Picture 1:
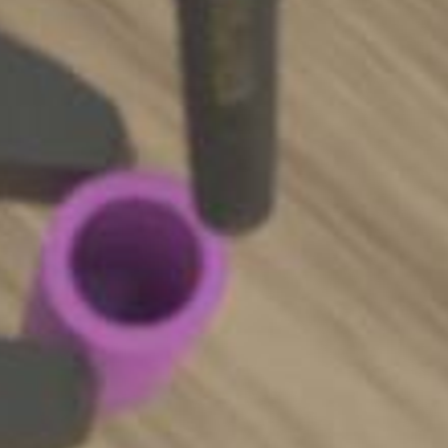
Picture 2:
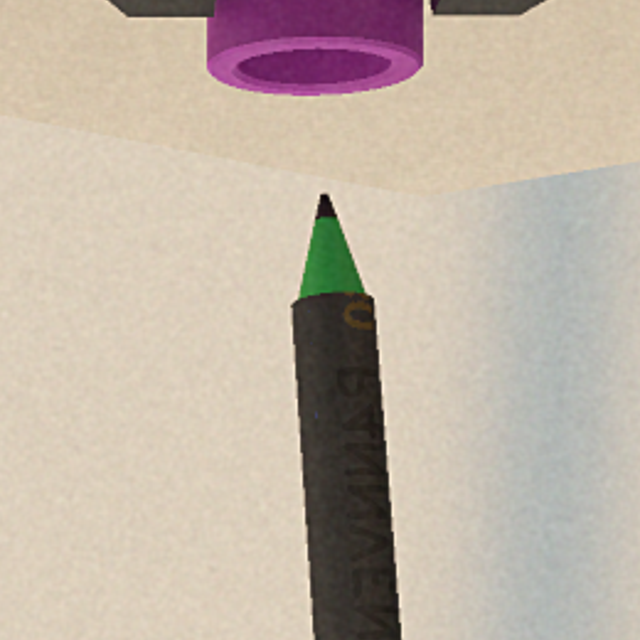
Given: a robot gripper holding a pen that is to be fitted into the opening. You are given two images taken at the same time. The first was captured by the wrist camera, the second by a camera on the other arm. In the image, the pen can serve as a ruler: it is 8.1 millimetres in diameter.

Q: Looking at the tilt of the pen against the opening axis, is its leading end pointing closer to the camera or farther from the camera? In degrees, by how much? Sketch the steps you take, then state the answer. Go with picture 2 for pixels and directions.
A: If it were straight, the pen would be seen about 80° from end-on
It's seen about 72° from end-on
Its back end leans 80 - 72 = 8° closer to the camera, so its leading end points farther from the camera
So: Farther, 8°

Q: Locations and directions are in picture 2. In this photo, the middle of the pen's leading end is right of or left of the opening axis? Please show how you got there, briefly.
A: Leading end at (324, 194), opening at (313, 70)
Gap along the axis ≈ 10.1 mm
Pushed straight in, it lands at (325, 93)
Its miss has a component of 11.6 px right
Scale that way ≈ 10.47 px/mm
Offset = 11.6 / 10.47 = 1.1 mm
So: Right

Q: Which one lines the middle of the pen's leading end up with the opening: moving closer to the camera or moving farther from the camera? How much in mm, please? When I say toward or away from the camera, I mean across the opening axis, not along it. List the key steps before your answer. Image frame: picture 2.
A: Picture 2: leading end at (324, 194), opening at (313, 70)
Picture 1: leading end at (234, 232), opening at (136, 260)
Let g be the gap along the axis, d the offset away from picture 2's camera, and s the offset to the right in picture 2
s ≈ 1.1 mm
In picture 2 it looks 12.0 mm out along the axis: 0.97 g + 0.25 d = 12.0
In picture 1 it looks 7.6 mm across the axis (right is positive): 0.91 d - 0.41 s = 7.6
Solving: g = 10.1 mm, d = 8.8 mm
So: Closer, 8.8 mm

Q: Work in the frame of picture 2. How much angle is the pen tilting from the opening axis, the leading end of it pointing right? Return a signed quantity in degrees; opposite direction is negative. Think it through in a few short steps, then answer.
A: Leading end at (324, 194)
30 mm back along its center line: (346, 495)
If it were straight, that would be at (322, 497)
The difference has a component of 24.2 px right
At about 10.48 px/mm, that's 24.2 / 10.48 = 2.3 mm
Its back end leans asin(2.3 / 30) = 4° that way, so its leading end points left
So: -4
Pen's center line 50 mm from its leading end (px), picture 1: (228, 48)
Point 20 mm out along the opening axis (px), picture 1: (157, 217)
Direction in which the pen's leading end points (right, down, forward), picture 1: [0.17, 0.23, 0.96]
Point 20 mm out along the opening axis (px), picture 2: (312, 284)
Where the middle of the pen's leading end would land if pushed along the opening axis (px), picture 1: (220, 253)
